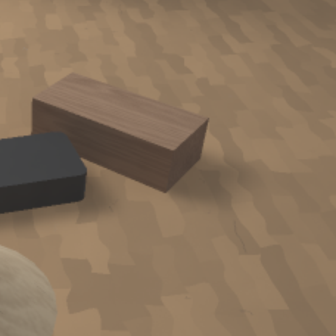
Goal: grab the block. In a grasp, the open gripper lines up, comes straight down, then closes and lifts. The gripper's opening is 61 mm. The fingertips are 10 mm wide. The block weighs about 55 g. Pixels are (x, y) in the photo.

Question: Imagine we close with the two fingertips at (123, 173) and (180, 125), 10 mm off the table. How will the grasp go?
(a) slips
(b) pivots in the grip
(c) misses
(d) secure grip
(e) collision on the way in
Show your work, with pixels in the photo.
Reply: Way in: clear.
The fingers overlap it by 17 mm from their tips.
Width at the pads: 39 mm
Once gripped, the pads press on it head-on.
Weight: about 55 g
Center of mass: (115, 127), 25 mm horizontally from the middle of where it's gripped
The pads can hold that.
Answer: d
